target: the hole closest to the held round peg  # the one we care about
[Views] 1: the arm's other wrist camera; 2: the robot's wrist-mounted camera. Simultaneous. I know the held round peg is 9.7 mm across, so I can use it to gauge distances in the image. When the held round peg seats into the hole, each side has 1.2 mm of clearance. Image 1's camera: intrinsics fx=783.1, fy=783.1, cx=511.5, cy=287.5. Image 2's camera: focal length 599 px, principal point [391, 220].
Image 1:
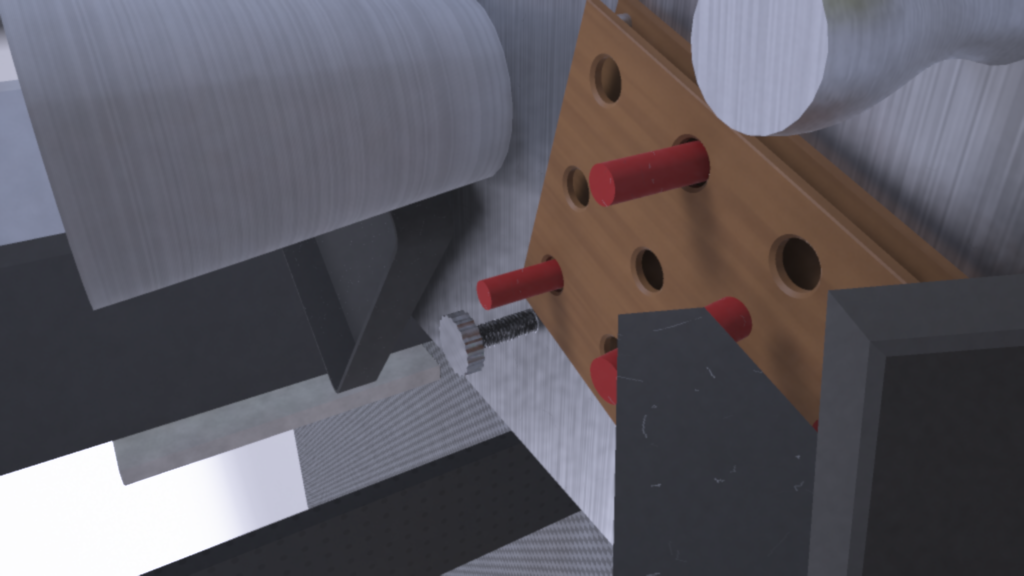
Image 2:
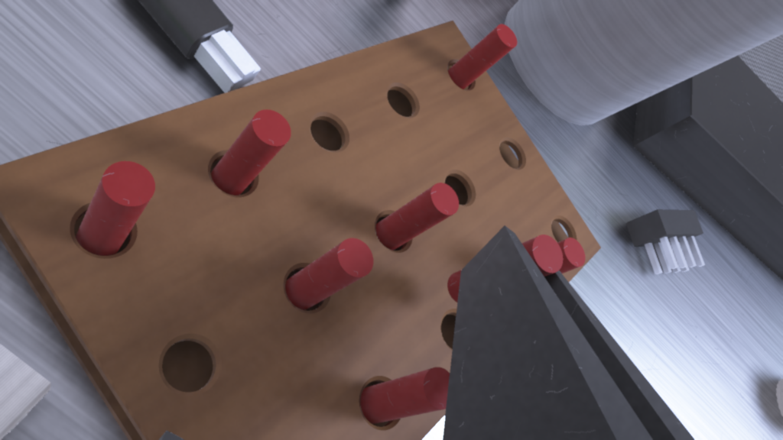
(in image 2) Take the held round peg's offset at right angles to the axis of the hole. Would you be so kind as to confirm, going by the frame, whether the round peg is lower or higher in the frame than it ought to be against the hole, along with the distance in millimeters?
Higher, 11.5 mm

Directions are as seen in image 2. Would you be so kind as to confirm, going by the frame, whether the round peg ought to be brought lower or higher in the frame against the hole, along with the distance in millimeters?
Lower, 11.5 mm

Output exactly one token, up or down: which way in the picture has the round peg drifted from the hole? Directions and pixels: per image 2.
up

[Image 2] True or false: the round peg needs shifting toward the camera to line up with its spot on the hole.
False

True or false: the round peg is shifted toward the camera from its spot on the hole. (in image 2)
True

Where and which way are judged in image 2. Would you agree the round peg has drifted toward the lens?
Yes

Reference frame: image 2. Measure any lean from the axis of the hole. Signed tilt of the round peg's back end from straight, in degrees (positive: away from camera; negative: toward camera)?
-5°

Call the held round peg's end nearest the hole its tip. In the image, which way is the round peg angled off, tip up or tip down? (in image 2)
Tip up

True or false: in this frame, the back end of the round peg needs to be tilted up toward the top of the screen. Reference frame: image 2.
True
